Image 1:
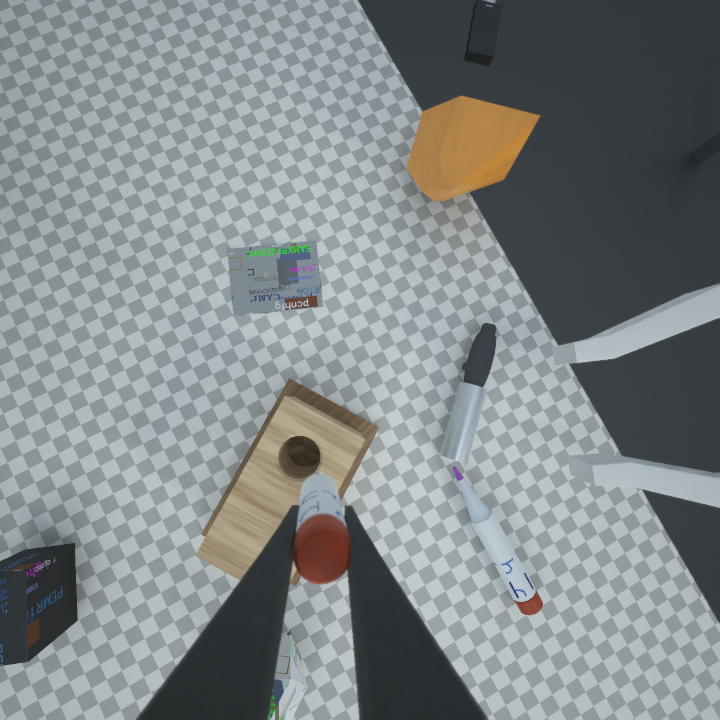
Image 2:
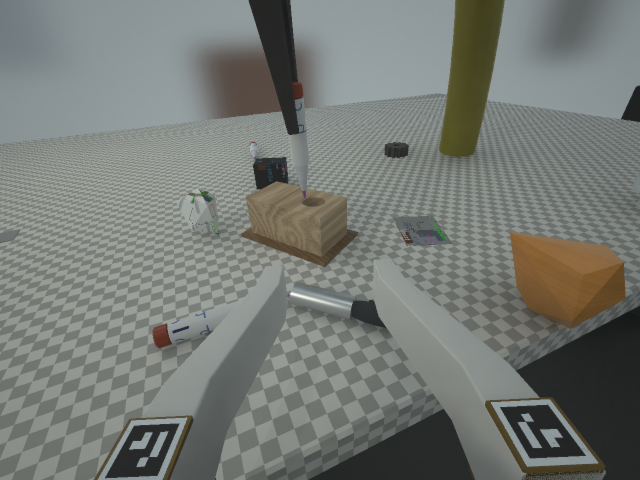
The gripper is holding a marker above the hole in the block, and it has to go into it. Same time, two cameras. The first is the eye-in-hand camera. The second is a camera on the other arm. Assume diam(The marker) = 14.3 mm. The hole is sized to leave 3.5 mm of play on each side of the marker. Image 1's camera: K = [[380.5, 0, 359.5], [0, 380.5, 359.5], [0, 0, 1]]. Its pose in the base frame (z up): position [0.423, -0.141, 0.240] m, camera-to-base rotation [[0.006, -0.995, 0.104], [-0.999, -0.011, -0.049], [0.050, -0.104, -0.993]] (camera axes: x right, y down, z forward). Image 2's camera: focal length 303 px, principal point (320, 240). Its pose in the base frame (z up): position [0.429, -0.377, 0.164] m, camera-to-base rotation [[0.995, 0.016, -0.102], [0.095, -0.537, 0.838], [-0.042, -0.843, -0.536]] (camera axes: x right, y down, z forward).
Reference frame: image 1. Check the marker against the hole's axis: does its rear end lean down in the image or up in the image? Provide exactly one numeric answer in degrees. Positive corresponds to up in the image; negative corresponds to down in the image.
-1.1
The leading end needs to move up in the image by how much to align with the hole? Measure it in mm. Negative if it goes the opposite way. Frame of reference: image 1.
6.8
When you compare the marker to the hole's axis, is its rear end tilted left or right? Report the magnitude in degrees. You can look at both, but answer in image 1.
Right, 4.2°
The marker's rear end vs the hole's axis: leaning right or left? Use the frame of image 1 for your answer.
Right
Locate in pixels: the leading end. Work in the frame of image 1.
(317, 474)
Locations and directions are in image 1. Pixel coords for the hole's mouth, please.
(299, 457)
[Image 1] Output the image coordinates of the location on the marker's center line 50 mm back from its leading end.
(319, 504)
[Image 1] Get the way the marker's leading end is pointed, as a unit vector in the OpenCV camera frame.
[-0.12, 0.08, 0.99]
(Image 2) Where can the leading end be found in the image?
(304, 198)
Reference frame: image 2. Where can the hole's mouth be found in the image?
(313, 200)
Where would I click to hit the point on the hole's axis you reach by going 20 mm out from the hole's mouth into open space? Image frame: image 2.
(312, 180)
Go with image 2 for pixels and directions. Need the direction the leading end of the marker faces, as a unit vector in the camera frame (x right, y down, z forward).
[0.07, 0.80, 0.59]
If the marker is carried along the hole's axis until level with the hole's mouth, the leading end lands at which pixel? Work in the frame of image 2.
(305, 205)
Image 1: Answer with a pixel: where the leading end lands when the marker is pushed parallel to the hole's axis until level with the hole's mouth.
(318, 471)
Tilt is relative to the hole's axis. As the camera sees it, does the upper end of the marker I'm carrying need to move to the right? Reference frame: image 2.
Yes
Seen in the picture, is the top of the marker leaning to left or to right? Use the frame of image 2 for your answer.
left
